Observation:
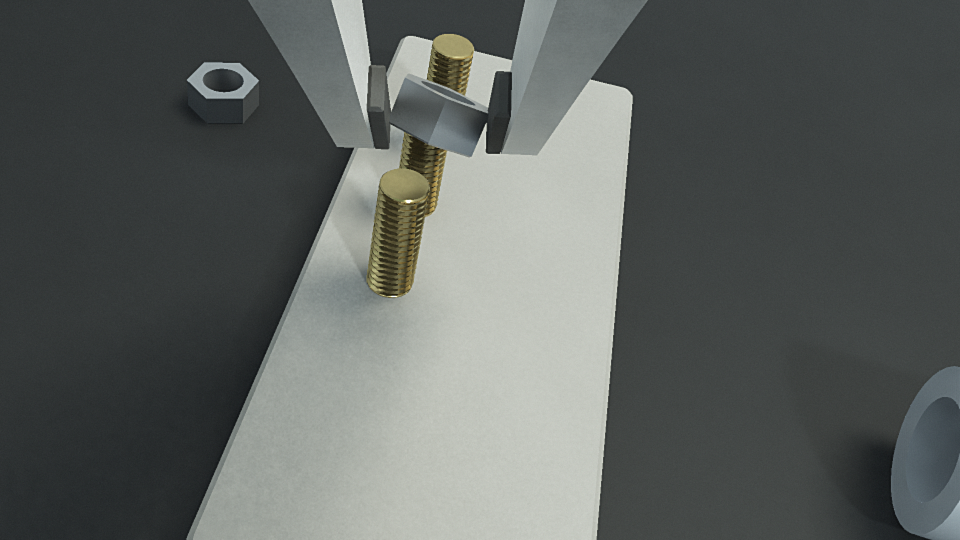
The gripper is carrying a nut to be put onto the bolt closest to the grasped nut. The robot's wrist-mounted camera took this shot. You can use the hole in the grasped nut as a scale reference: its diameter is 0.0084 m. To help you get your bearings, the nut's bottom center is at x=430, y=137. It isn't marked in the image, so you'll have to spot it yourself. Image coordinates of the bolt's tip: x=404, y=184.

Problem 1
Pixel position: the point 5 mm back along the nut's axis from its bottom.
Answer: x=443, y=104

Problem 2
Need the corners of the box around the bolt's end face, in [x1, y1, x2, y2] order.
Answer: [379, 167, 429, 201]

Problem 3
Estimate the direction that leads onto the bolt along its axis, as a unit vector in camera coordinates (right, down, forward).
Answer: [-0.17, 0.69, 0.71]

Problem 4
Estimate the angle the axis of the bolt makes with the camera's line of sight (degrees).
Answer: 49.3

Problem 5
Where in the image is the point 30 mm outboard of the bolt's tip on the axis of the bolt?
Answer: x=432, y=9

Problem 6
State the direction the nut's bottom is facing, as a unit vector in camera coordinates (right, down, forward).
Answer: [-0.39, 0.88, 0.26]

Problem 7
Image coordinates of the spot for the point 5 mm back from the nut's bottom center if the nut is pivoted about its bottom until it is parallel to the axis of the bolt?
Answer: x=435, y=109

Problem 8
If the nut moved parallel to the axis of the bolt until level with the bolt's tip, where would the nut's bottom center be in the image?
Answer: x=421, y=186

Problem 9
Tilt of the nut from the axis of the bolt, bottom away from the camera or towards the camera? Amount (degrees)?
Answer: 28.7 deg towards

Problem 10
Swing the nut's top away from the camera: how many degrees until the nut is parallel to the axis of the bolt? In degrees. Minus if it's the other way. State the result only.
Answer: -28.7

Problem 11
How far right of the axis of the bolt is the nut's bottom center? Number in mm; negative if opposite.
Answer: 3

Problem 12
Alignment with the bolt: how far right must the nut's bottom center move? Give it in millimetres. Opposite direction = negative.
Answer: -3

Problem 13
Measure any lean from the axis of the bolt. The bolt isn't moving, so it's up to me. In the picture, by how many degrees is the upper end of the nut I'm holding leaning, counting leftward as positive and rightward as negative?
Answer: -12.9°
